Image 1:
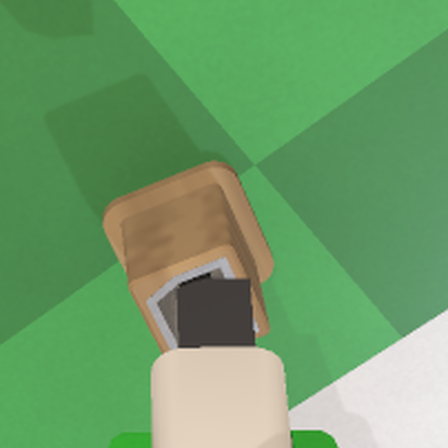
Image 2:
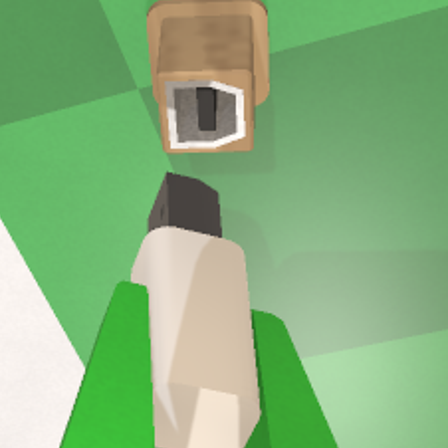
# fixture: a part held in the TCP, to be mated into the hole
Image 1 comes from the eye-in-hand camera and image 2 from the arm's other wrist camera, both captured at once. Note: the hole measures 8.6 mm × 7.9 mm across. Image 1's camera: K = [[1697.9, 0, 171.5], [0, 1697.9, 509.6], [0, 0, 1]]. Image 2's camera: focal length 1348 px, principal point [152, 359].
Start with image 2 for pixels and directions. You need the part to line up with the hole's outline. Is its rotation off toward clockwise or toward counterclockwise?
It's off toward clockwise.
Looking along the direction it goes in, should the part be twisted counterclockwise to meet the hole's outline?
Yes.
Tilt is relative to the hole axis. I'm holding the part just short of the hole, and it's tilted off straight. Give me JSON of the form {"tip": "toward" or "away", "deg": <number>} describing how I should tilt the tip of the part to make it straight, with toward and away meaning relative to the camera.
{"tip": "toward", "deg": 2}
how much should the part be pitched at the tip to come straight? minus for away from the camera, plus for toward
+2°
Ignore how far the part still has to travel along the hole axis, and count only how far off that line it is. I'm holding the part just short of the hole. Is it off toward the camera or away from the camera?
It's off away from the camera.
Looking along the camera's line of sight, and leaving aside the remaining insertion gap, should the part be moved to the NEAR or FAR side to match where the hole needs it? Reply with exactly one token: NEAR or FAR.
NEAR
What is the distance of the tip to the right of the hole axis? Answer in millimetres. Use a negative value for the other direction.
-2.1
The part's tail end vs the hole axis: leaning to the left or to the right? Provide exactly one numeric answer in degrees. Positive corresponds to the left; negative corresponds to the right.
-4
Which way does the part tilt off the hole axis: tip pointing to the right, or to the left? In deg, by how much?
4° left
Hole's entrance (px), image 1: [200, 310]
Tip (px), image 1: [212, 309]
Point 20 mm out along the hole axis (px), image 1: [219, 425]
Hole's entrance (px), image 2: [205, 114]
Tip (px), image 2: [184, 201]
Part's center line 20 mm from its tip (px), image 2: [190, 306]
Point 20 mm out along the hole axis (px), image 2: [200, 215]
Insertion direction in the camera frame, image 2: [0.06, -0.72, 0.69]
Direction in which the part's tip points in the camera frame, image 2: [-0.02, -0.70, 0.71]
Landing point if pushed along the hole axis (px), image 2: [187, 154]
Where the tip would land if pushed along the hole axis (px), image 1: [203, 256]
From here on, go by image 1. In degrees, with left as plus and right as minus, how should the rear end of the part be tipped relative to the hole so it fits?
-4°
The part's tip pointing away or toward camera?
toward
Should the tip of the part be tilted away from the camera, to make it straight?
Yes
